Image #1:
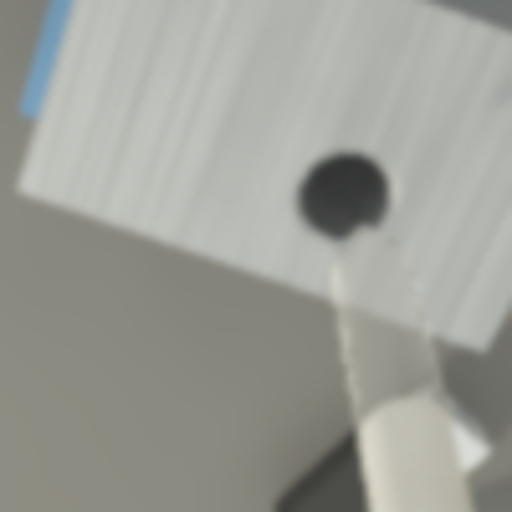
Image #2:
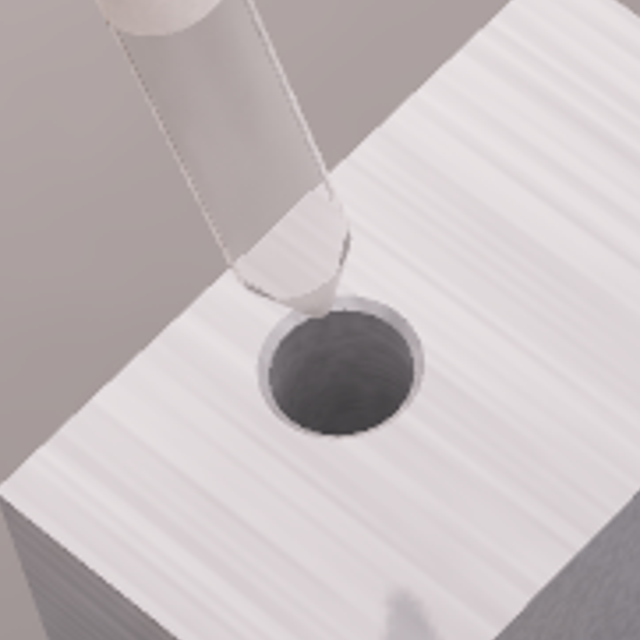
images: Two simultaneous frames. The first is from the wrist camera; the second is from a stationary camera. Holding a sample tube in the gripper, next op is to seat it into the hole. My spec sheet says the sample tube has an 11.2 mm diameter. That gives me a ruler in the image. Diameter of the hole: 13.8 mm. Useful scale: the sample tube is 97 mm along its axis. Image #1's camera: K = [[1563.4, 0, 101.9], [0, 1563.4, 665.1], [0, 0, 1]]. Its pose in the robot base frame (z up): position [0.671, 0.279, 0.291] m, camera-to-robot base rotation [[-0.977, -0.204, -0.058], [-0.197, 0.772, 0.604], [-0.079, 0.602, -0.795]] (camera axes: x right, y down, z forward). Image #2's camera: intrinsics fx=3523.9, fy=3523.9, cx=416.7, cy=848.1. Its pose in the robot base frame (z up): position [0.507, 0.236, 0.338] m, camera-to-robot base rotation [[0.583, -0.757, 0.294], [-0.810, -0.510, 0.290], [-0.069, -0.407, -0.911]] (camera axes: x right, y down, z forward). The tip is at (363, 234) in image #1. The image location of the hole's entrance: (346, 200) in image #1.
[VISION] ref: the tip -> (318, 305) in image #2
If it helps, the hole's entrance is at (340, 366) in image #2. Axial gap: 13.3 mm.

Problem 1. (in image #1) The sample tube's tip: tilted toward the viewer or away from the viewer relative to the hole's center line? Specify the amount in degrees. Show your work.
Tip at (363, 234)
50 mm back along its center line: (407, 443)
If it were straight, that would be at (386, 393)
The difference has a component of 55.3 px away from the viewer
At about 7.26 px/mm, that's 55.3 / 7.26 = 7.6 mm
Its rear end leans asin(7.6 / 50) = 9° that way, so its tip points toward the viewer
Final answer: Toward, 9°
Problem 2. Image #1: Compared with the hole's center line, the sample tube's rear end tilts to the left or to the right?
Right
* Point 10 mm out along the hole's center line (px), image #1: (349, 224)
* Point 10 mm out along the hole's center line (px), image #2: (330, 308)
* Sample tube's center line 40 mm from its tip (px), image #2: (193, 40)
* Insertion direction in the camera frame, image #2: [0.07, 0.41, 0.91]
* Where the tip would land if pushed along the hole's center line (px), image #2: (331, 382)
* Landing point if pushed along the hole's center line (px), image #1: (359, 201)
